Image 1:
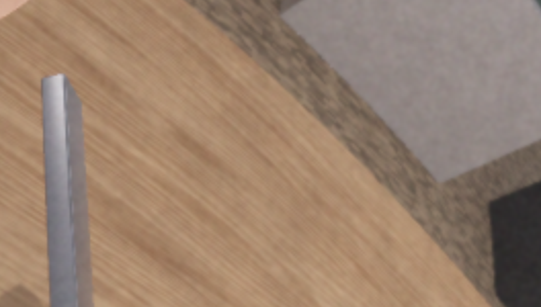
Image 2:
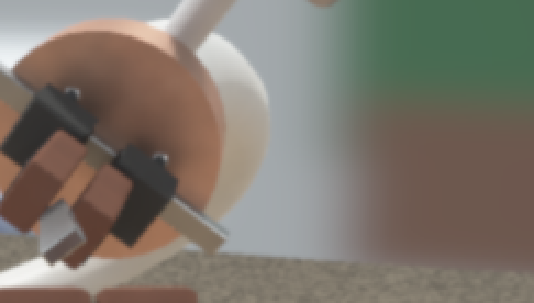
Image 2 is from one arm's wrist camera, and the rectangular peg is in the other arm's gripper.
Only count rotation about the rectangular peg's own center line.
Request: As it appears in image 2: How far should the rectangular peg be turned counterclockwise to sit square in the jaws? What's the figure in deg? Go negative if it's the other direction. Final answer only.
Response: 16
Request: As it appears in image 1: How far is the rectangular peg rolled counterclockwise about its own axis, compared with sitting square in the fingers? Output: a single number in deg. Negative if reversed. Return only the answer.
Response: 16
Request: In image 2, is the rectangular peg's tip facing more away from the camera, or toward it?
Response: toward
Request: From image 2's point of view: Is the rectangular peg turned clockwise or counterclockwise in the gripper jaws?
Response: clockwise
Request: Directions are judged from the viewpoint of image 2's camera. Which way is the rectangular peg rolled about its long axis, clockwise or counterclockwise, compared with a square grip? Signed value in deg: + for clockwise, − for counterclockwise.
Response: 16
